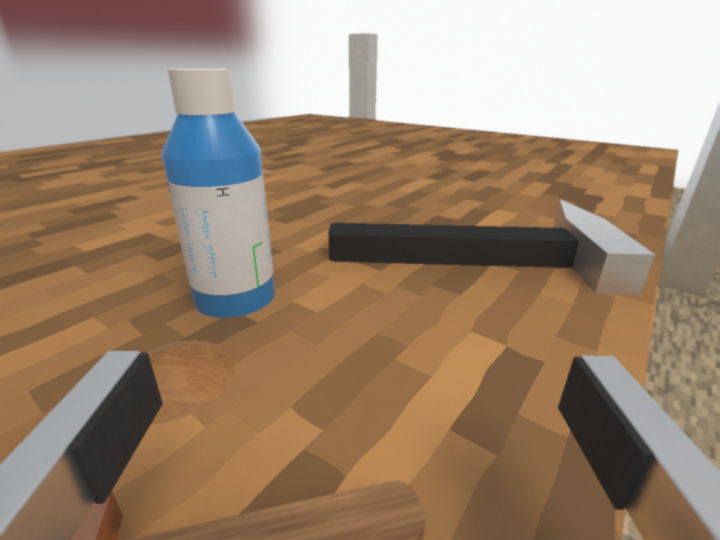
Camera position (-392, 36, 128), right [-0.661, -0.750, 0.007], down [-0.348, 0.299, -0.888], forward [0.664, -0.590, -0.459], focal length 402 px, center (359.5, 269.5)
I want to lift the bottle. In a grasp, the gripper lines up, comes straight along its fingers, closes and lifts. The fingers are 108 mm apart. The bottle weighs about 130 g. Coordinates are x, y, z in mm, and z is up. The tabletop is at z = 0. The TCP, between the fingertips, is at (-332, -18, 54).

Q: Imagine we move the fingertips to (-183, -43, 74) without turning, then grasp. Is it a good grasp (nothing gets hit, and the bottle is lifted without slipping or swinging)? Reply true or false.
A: true

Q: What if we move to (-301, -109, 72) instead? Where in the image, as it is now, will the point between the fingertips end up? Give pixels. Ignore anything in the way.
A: (471, 210)

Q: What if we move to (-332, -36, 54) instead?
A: (406, 351)

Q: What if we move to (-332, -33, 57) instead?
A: (400, 346)

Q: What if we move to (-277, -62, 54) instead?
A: (350, 262)
